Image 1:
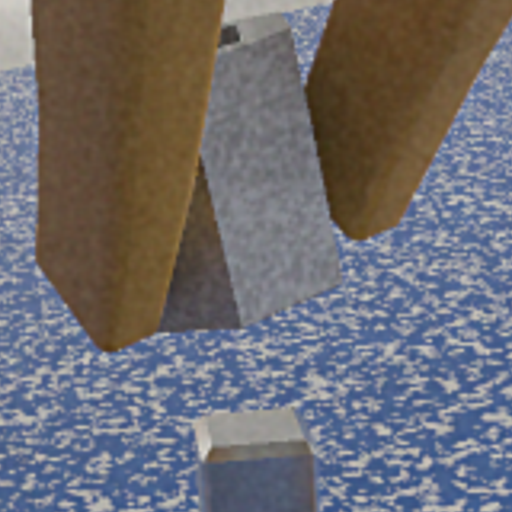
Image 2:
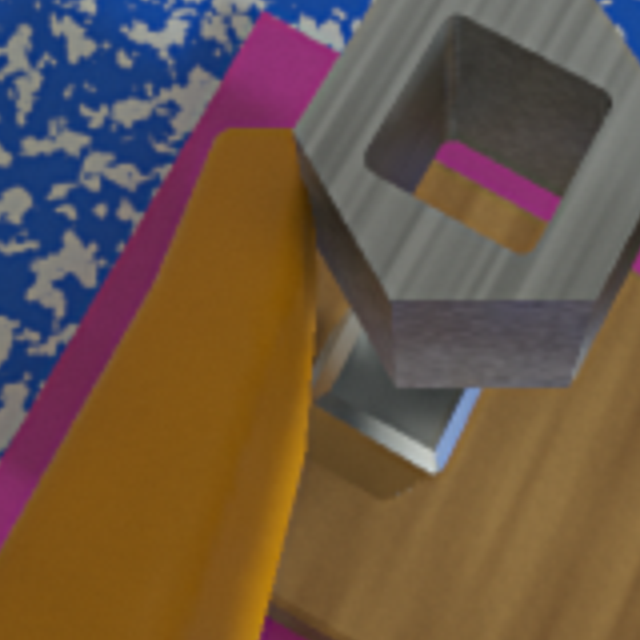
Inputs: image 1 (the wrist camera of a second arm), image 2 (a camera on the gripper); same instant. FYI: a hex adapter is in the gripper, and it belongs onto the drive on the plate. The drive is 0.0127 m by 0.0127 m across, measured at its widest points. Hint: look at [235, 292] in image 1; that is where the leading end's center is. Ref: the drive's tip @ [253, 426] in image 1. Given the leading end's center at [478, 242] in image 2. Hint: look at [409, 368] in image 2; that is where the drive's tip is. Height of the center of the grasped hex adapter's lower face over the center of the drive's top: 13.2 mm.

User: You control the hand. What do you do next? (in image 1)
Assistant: Swing the hex adapter's rear end 10° right, pivoting on its leading end. Roll it 3° counterclockwise, as seen from its rear end. Move the hex adapter 1.2 mm right and 8.7 mm toward the camera. Then push it straight on.
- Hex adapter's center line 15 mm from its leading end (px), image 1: [205, 165]
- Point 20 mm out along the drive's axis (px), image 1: [245, 252]
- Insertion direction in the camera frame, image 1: [0.10, 0.92, 0.39]
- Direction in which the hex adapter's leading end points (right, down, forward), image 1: [0.28, 0.88, 0.39]
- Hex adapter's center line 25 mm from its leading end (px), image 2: [487, 143]
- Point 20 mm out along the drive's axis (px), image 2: [450, 329]
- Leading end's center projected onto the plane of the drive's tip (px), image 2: [450, 273]
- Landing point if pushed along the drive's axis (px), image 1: [241, 400]

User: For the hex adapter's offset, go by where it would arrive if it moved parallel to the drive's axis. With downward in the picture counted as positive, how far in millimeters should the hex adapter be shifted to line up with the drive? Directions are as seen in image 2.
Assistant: +8.0 mm

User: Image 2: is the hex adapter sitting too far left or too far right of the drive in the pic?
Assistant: too far right

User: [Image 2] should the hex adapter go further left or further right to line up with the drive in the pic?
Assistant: further left
